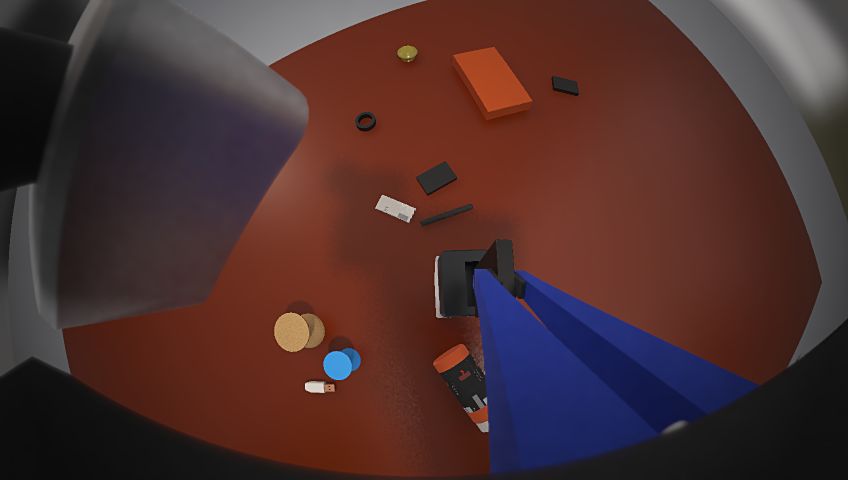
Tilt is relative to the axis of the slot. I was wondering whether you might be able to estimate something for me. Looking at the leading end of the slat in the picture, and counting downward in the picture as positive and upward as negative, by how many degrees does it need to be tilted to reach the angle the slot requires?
-8°
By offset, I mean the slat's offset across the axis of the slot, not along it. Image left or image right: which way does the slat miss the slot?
Image left
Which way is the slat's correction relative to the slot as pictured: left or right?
Right
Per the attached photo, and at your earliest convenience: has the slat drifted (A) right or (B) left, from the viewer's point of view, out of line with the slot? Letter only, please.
B
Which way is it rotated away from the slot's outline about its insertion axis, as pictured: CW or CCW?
CW
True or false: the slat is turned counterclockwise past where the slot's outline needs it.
False
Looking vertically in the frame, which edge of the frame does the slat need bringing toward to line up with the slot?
The top edge
